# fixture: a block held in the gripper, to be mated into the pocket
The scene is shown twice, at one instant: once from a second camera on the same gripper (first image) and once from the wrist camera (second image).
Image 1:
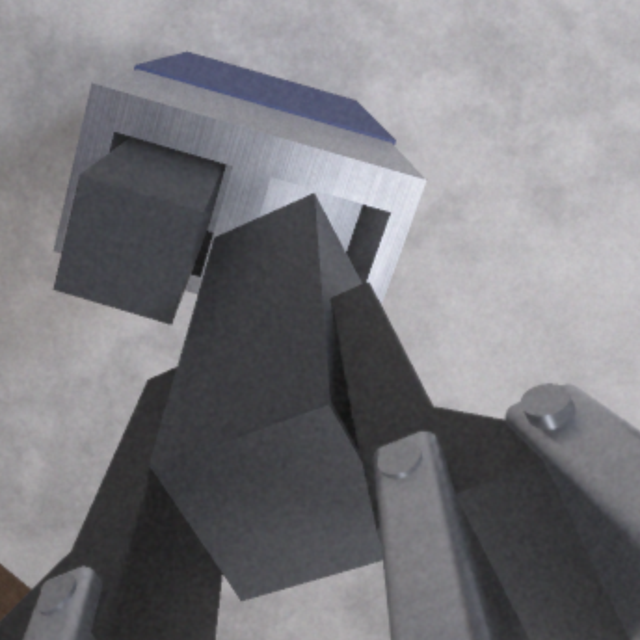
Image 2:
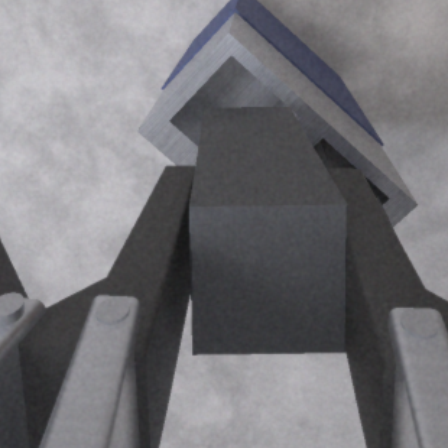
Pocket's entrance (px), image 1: (312, 251)
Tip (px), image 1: (288, 260)
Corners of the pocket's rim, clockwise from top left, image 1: (271, 177), (391, 212), (352, 322), (237, 288)
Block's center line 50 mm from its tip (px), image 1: (285, 390)
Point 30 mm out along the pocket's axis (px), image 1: (318, 296)
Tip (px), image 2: (247, 148)
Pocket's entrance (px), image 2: (234, 119)
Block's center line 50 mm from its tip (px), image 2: (258, 216)
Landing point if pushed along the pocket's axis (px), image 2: (248, 133)
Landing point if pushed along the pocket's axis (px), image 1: (288, 242)
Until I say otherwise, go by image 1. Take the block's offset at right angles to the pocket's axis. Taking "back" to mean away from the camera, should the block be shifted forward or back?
back
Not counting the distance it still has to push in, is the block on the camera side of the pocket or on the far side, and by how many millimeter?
On the camera side, 2.9 mm.
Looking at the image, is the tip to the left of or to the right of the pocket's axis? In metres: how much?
Left, 0.0065 m
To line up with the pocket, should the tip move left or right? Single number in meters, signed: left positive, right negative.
-0.0065
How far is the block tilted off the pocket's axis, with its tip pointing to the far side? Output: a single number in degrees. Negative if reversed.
-6
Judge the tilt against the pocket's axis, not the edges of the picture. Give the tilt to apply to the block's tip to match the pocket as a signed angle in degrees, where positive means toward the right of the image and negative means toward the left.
-2°
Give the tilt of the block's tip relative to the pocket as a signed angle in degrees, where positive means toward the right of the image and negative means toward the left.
+2°
